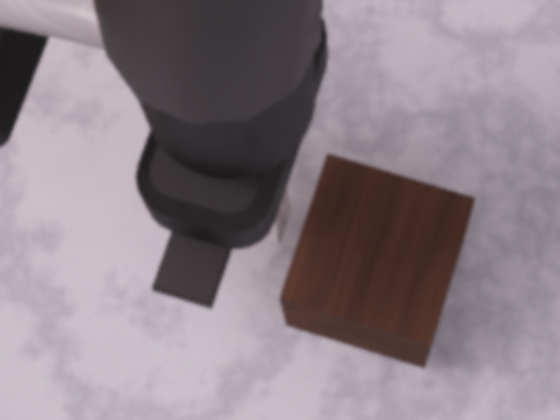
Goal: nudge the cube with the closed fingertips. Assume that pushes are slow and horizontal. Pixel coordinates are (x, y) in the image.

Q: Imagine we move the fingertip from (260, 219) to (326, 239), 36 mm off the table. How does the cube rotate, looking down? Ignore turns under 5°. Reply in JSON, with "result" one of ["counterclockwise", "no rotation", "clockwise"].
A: {"result": "no rotation"}
